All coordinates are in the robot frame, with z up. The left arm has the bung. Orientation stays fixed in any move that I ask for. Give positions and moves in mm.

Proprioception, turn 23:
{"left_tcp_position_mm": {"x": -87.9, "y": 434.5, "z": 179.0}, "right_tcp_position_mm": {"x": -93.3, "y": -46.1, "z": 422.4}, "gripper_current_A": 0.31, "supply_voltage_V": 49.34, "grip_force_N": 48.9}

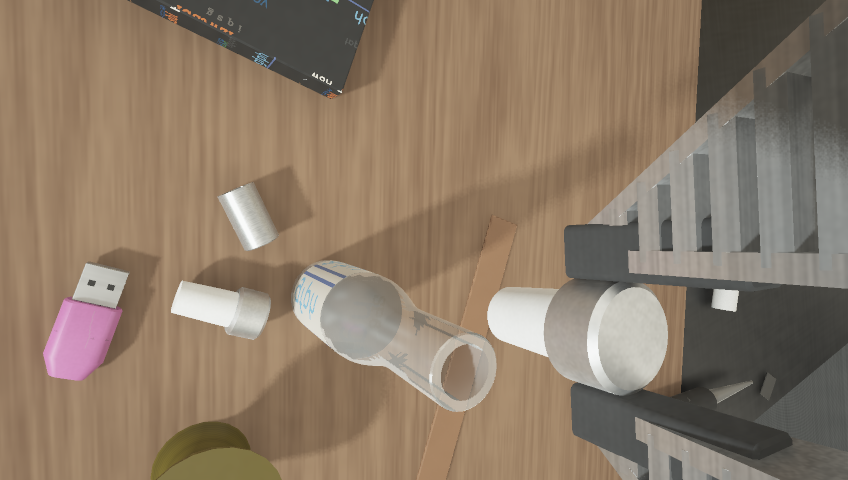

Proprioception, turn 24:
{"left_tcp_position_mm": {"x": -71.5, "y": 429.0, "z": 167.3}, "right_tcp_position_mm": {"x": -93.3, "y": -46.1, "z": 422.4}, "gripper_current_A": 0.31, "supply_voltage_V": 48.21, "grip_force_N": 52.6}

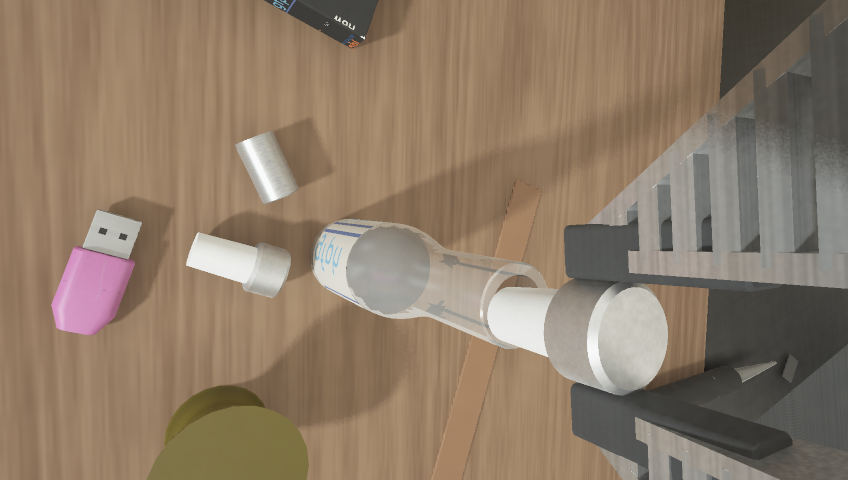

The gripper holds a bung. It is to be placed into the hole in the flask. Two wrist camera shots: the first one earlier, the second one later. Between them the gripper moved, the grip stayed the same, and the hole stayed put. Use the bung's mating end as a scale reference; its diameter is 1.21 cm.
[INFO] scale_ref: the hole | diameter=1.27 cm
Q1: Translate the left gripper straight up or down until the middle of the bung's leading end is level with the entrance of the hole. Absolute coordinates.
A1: {"x": -71.5, "y": 429.0, "z": 166.7}
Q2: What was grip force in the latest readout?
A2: 52.6 N
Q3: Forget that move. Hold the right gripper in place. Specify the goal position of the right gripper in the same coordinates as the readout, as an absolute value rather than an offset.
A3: {"x": -93.3, "y": -46.1, "z": 422.4}
